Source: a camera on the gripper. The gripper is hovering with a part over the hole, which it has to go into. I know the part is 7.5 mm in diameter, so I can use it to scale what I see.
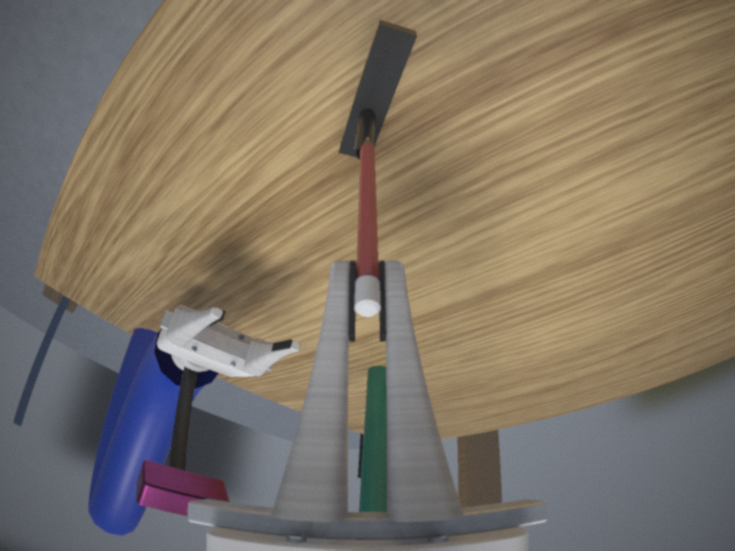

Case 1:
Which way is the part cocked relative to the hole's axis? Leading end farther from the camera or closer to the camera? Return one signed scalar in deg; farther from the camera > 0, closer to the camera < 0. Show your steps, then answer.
If it were straight, the part would be seen about 32° from end-on
It's seen about 24° from end-on
Its rear end leans 32 - 24 = 8° closer to the camera, so its leading end points farther from the camera
=> +8
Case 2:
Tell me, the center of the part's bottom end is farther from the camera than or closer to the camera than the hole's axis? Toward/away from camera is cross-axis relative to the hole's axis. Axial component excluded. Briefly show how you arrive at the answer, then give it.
Leading end at (367,137), hole at (363,153)
Gap along the axis ≈ 1.2 mm
Pushed straight in, it lands at (367,136)
Its miss has a component of 17.1 px closer to the camera
Scale that way ≈ 1.47 px/mm
Offset = 17.1 / 1.47 = 11.6 mm
=> Closer
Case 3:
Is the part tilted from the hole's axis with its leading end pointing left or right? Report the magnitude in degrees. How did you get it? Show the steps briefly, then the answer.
Leading end at (367,137)
50 mm back along its center line: (367,184)
If it were straight, that would be at (361,196)
The difference has a component of 4.6 px right
At about 2.27 px/mm, that's 4.6 / 2.27 = 2.0 mm
Its rear end leans asin(2.0 / 50) = 2° that way, so its leading end points left
=> 2° left
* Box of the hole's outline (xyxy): [356, 147, 370, 159]
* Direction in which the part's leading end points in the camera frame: [0.00, -0.71, 0.71]
